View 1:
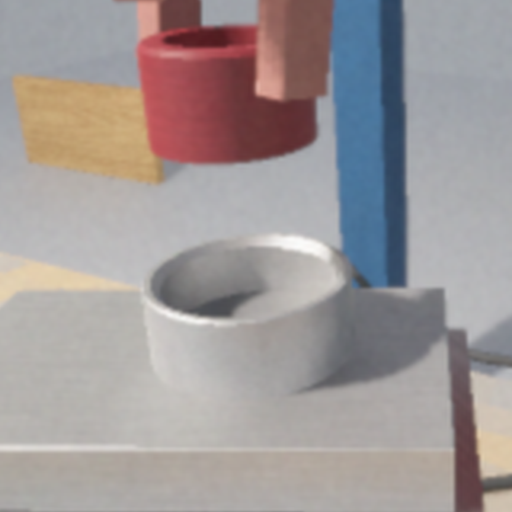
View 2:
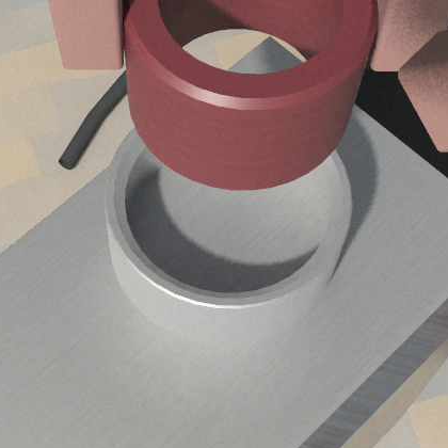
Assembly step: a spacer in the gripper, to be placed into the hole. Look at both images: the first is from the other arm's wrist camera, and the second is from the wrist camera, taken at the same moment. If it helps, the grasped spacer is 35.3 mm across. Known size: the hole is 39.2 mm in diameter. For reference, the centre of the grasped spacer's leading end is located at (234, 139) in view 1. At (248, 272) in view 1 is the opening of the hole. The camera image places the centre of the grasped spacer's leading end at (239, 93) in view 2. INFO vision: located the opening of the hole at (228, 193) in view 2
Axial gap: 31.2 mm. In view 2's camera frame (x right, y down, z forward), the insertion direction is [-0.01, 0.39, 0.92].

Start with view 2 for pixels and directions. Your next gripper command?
It's lined up and straight, so slide it straight in.
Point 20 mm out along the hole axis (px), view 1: (240, 188)
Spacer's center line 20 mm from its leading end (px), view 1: (225, 44)
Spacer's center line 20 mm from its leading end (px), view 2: (249, 5)
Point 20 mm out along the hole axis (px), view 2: (235, 133)
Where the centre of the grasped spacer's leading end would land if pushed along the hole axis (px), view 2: (228, 194)
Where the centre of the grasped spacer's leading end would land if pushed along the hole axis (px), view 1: (247, 272)
